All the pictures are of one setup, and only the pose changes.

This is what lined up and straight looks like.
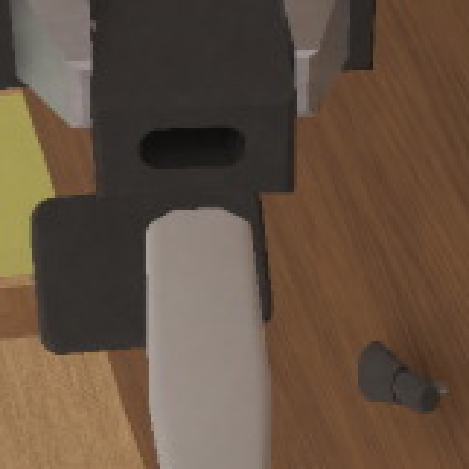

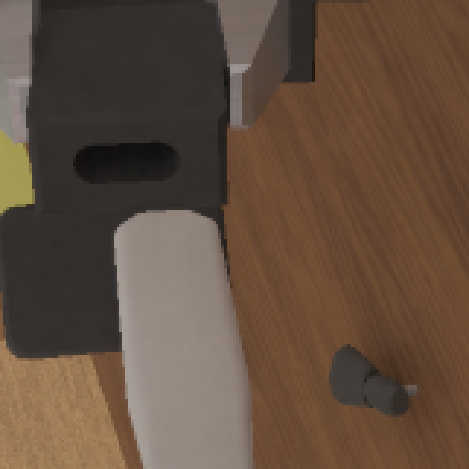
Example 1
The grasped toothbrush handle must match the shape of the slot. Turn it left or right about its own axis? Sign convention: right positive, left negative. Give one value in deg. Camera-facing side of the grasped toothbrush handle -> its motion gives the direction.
0
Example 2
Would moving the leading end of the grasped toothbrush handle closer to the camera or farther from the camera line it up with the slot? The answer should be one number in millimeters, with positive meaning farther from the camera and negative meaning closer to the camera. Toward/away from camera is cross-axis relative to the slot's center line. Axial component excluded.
+4
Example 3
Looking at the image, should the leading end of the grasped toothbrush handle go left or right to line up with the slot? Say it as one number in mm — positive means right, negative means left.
-5
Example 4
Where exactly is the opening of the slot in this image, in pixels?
[126, 162]
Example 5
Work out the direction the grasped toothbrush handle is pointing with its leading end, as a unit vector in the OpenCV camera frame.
[-0.12, -0.67, 0.73]

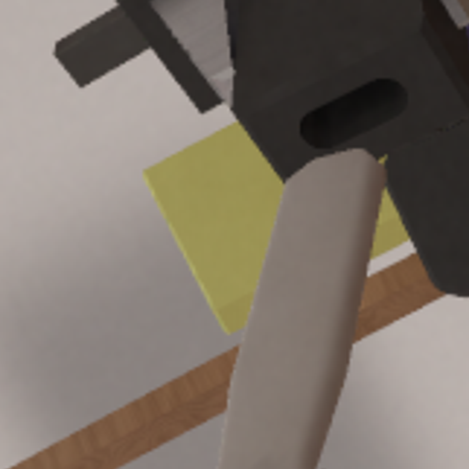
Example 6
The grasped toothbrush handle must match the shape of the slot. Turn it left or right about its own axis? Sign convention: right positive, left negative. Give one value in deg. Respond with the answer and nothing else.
-6
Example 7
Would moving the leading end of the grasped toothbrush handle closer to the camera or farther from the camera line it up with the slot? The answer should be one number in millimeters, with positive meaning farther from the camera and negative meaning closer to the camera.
-1
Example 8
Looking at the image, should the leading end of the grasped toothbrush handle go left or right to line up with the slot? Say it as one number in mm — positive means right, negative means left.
+2
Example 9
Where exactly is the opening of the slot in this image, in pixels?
[353, 114]
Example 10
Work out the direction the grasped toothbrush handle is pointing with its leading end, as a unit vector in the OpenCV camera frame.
[0.19, -0.77, 0.61]

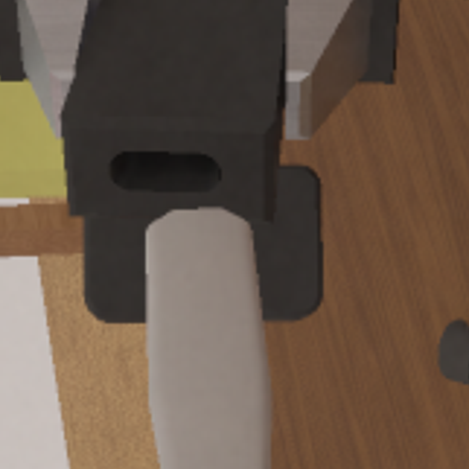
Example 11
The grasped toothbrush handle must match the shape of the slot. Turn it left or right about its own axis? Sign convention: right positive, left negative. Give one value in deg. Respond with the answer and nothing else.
0
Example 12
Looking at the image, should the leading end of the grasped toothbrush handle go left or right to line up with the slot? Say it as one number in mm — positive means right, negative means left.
-6
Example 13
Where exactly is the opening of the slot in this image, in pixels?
[164, 172]
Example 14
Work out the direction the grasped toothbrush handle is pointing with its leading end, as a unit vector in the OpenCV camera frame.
[-0.06, -0.67, 0.74]

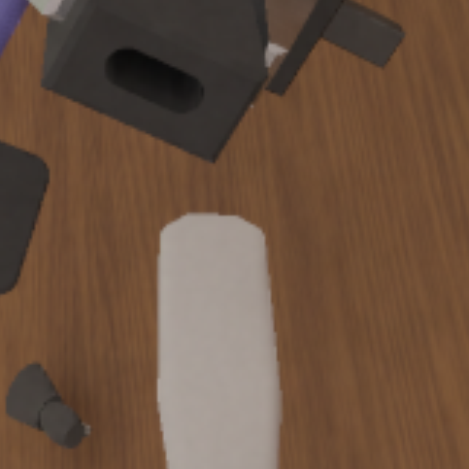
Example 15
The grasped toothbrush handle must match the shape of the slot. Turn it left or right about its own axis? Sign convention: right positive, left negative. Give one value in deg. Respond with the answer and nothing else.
+26
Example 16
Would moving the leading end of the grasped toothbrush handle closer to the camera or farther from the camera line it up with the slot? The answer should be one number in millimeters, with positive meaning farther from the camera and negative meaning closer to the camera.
-8
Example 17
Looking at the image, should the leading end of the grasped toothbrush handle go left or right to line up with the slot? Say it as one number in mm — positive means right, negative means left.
-6
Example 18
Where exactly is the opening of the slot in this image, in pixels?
[154, 80]
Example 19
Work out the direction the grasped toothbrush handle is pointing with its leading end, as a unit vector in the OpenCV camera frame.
[-0.04, -0.66, 0.75]
